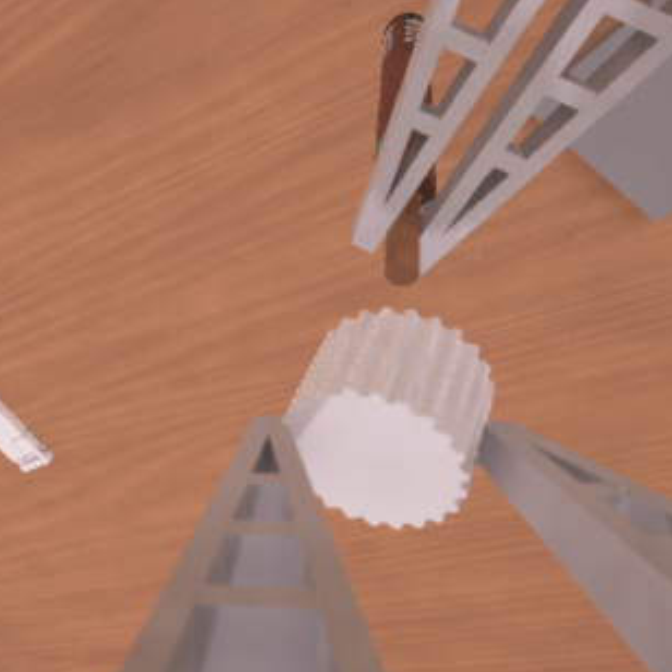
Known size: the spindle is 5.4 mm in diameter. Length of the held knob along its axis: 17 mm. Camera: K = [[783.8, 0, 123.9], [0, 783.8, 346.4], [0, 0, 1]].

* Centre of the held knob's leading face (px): (401, 377)
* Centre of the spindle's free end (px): (402, 272)
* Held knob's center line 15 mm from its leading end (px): (372, 450)
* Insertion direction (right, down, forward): [0.27, -0.61, 0.74]
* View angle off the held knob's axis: 42°

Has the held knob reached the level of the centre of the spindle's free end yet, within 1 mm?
No
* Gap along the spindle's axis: 22 mm
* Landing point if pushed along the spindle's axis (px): (403, 289)

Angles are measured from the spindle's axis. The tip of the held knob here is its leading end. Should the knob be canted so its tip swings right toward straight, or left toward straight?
Left

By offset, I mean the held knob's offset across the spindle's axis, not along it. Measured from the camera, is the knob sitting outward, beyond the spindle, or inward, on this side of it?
Outward

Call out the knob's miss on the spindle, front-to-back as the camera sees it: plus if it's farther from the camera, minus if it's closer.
+3 mm
